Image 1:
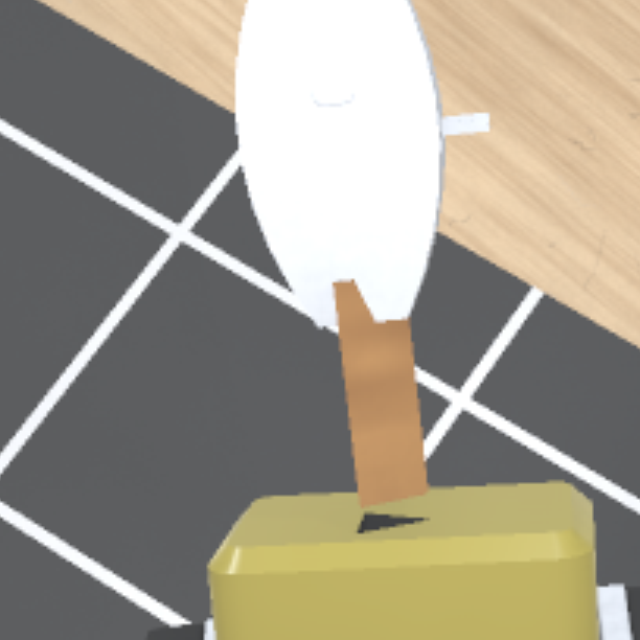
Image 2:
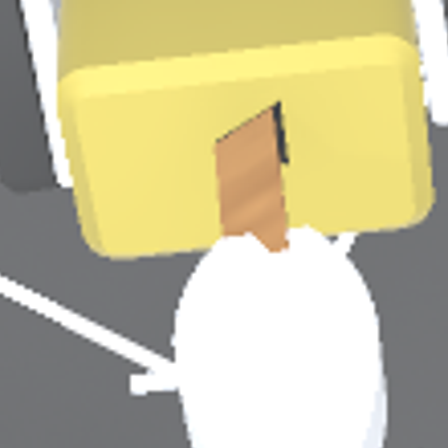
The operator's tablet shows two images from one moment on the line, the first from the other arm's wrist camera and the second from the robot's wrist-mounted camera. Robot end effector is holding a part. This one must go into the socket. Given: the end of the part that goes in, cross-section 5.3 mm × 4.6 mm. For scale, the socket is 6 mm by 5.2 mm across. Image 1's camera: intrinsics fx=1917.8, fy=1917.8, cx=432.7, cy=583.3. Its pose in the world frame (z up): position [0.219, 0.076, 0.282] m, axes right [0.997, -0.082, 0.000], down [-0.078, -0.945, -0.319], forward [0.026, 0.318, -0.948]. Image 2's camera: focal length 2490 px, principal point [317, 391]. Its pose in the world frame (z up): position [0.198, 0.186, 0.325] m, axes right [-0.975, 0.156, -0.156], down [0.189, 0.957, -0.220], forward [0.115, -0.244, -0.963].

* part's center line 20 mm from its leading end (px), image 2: [275, 318]
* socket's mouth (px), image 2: [261, 136]
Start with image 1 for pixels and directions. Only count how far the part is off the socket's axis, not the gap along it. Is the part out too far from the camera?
No
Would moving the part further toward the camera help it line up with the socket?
No
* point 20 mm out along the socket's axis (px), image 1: [362, 236]
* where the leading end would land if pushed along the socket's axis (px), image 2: [254, 121]
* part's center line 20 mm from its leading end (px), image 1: [351, 208]
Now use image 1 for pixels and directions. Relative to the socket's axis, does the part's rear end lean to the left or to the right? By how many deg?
2° left
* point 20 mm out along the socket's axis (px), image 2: [268, 310]
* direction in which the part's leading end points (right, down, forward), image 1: [0.11, 0.96, 0.25]
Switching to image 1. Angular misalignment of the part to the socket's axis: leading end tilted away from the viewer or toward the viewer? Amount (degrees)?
1° toward
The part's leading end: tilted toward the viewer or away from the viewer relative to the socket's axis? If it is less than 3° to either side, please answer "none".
none
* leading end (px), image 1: [385, 498]
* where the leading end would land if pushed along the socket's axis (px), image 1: [387, 526]
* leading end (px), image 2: [255, 138]
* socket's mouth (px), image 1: [384, 521]
